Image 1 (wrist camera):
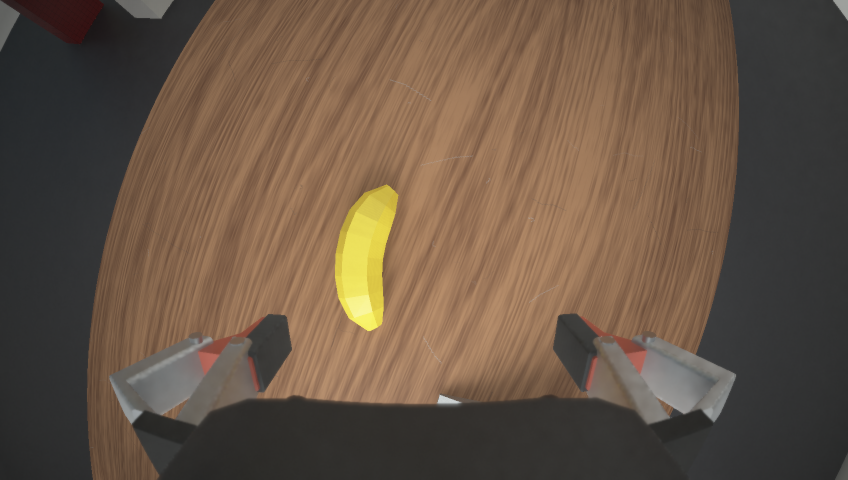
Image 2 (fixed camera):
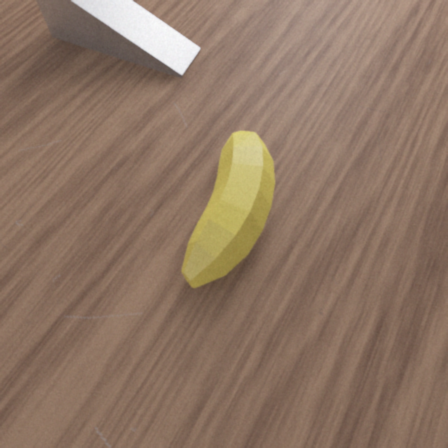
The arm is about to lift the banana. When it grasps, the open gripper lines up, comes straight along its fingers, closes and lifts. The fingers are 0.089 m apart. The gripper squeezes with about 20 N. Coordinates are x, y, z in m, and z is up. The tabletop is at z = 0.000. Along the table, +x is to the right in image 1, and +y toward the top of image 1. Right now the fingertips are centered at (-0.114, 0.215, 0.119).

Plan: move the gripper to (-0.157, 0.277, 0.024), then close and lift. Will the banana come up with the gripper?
No.
